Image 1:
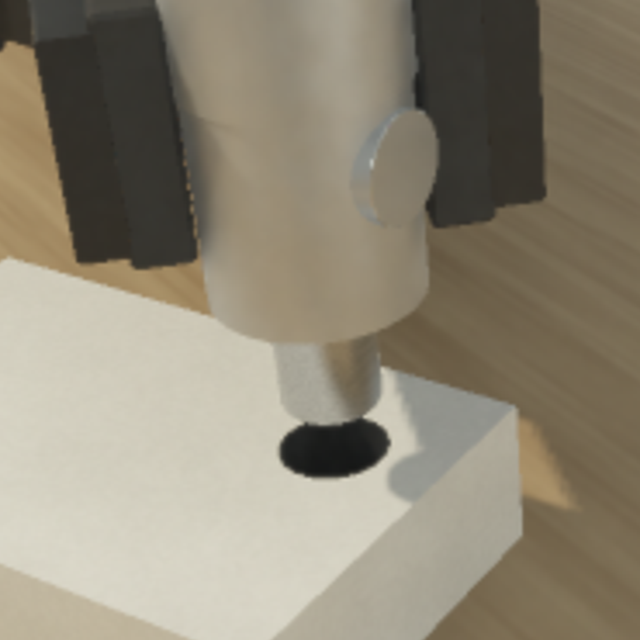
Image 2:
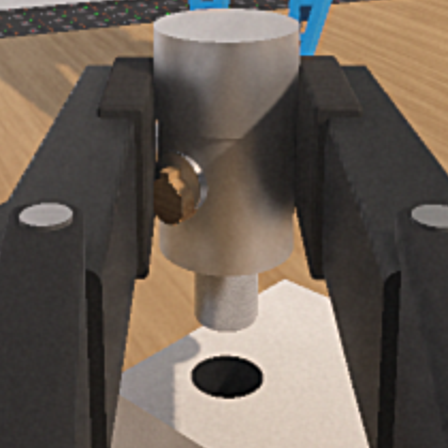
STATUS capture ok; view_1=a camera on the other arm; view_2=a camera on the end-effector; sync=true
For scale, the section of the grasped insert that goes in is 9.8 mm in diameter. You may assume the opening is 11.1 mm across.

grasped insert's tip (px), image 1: [331, 397]
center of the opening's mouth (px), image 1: [334, 446]
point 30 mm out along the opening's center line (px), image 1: [301, 170]
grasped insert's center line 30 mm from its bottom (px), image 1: [297, 103]
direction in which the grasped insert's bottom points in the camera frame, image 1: [0.05, 0.82, 0.56]
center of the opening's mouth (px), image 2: [227, 376]
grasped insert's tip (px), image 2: [225, 315]
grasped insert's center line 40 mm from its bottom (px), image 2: [226, 64]
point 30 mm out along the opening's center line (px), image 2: [227, 191]
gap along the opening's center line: 8.0 mm
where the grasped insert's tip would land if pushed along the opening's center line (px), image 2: [225, 362]
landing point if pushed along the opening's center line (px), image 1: [340, 467]

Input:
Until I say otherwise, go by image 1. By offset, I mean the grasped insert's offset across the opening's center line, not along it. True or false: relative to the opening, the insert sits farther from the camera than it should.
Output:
False

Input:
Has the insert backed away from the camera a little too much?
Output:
No

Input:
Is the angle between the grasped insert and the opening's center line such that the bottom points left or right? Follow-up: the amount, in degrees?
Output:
0 degrees

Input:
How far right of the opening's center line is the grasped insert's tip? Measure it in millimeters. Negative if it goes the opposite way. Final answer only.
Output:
0.3
